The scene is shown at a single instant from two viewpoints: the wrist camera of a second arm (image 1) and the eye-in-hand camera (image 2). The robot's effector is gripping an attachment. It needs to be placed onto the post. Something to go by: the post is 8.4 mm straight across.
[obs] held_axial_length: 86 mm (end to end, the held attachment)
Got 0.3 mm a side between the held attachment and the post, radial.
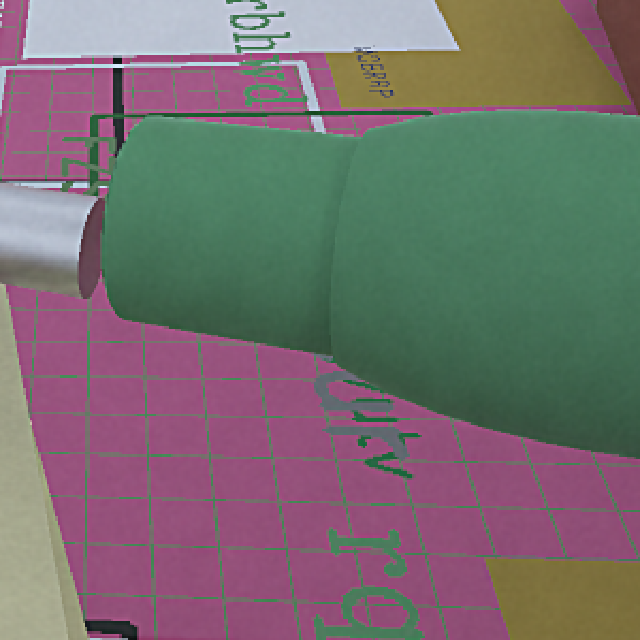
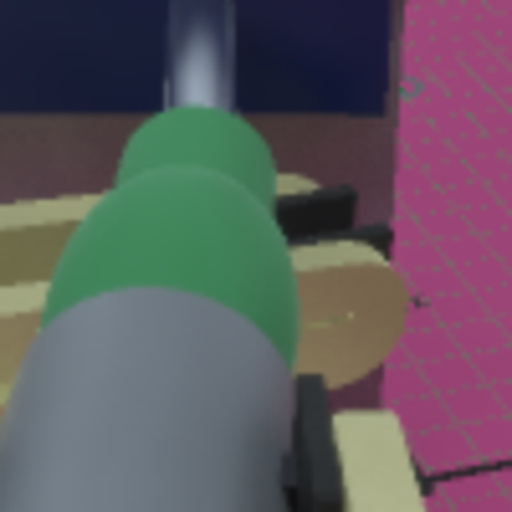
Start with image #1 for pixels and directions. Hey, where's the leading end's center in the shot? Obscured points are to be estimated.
(137, 217)
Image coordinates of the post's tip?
(93, 248)
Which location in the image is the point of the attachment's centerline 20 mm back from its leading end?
(401, 254)
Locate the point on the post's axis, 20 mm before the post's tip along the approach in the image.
(347, 291)
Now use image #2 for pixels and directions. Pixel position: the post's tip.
(199, 192)
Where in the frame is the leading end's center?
(197, 177)
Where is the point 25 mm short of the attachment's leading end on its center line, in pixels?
(177, 288)
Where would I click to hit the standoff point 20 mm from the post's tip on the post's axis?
(198, 291)
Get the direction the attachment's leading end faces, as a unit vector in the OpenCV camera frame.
[0.09, -0.44, 0.89]
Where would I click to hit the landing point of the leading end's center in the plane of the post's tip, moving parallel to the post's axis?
(197, 160)
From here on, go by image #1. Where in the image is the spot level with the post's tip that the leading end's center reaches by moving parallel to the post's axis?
(92, 210)
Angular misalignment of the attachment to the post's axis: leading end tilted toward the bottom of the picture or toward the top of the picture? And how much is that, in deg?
1° down
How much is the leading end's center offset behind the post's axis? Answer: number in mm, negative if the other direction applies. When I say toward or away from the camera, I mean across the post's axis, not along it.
-2
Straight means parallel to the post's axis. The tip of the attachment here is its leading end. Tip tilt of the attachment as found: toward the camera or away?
As found, the tip is tilted 6° away from the camera.
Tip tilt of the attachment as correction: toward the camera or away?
As correction, the tip should be tilted 6° toward the camera.
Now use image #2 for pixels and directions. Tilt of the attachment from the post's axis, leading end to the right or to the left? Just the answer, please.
right
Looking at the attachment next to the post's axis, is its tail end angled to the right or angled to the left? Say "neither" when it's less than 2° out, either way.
left
